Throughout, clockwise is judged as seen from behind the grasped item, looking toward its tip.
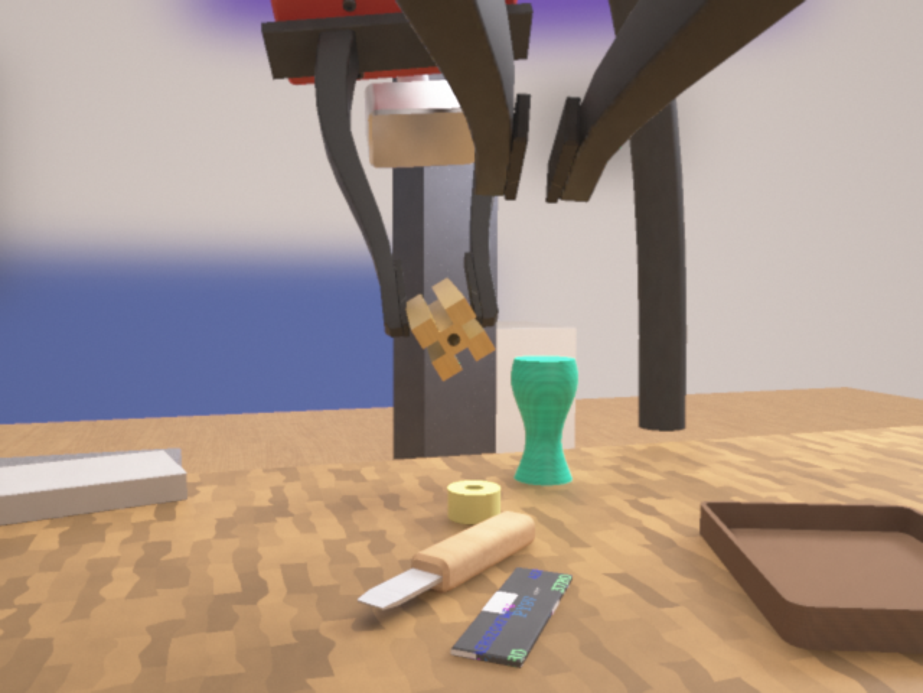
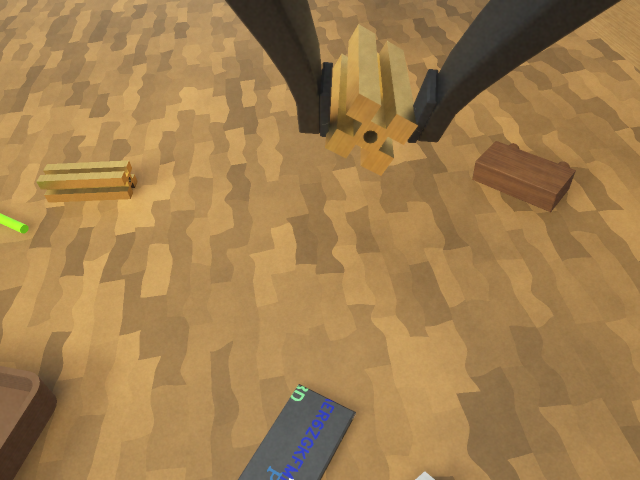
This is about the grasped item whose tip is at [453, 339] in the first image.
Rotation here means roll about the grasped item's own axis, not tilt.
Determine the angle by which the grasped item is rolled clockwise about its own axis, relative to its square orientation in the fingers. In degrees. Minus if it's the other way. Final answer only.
25.4

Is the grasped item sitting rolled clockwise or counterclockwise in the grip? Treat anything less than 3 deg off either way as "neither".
clockwise
